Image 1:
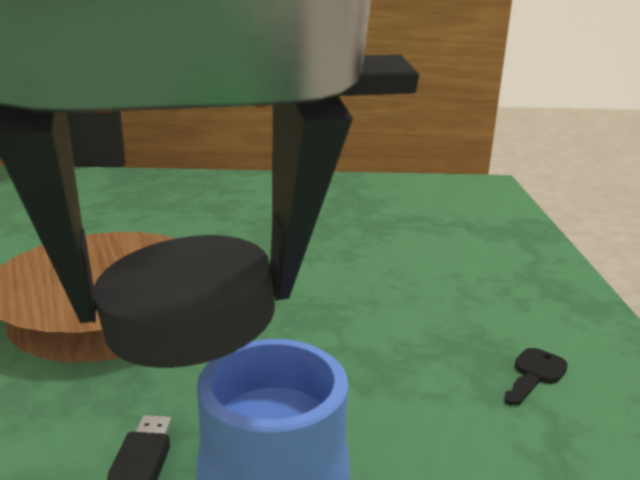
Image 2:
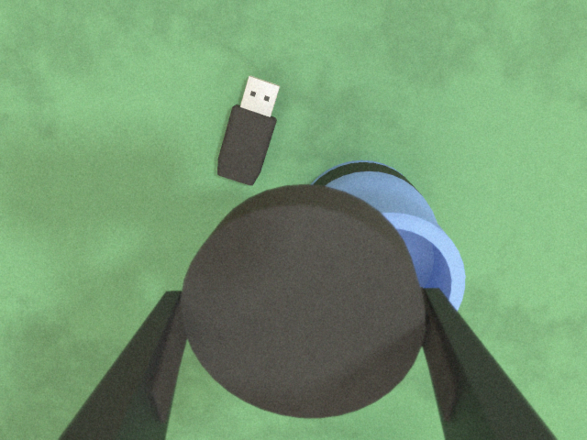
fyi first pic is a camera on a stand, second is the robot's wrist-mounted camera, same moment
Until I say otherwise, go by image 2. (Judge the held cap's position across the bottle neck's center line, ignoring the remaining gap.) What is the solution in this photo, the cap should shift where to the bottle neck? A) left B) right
B
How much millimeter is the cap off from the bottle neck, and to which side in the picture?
20.4 mm to the left
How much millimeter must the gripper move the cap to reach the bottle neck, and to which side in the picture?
20.4 mm to the right
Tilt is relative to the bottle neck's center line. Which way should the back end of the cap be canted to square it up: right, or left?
It should be canted right.
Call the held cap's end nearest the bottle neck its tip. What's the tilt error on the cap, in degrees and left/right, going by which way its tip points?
6.2° right
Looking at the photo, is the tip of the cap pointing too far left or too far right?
It's pointing too far right.
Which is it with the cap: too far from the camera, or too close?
Too close to the camera, 16.5 mm.
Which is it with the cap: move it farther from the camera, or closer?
Move it farther from the camera, 16.5 mm.
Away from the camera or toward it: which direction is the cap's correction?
Away from the camera.
